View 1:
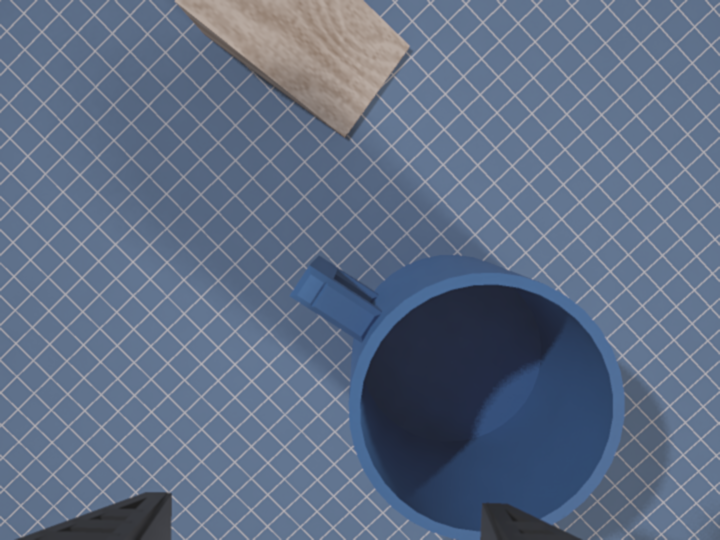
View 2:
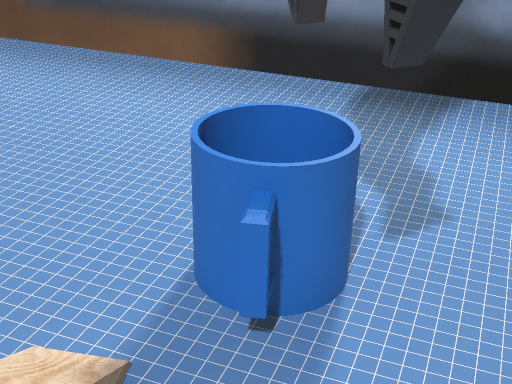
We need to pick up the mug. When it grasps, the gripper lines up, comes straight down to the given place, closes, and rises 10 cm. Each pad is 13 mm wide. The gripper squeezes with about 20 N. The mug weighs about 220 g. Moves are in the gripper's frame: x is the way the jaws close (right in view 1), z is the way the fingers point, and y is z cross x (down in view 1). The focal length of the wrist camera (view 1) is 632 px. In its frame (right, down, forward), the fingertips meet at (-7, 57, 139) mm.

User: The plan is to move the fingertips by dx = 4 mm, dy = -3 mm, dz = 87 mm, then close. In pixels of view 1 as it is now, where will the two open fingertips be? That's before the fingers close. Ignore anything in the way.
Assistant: (254, 395) and (445, 401)

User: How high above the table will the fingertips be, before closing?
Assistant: 50 mm

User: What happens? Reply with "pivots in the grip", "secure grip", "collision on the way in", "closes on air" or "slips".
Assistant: secure grip

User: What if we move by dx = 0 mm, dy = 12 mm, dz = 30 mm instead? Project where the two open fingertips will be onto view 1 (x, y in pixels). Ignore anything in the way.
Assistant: (204, 512) and (457, 520)
